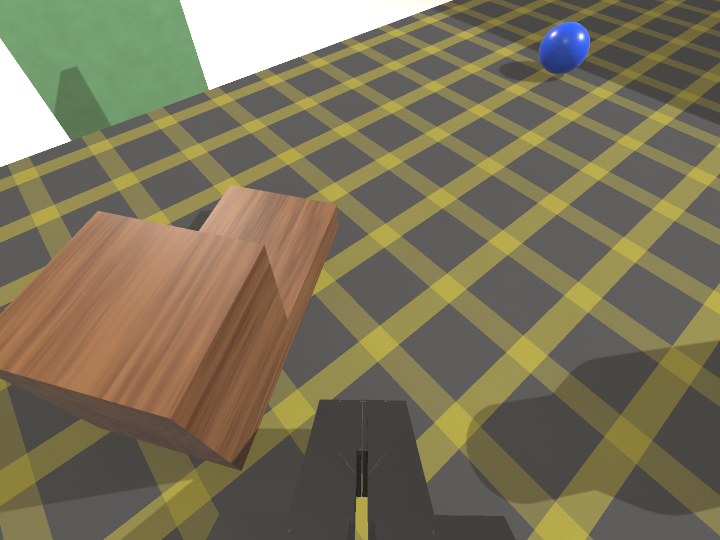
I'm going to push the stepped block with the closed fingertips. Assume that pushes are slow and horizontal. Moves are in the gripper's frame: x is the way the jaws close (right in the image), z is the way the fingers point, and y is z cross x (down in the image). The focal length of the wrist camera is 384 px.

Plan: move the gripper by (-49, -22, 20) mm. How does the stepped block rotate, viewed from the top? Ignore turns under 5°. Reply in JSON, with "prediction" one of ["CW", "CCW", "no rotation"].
{"prediction": "no rotation"}
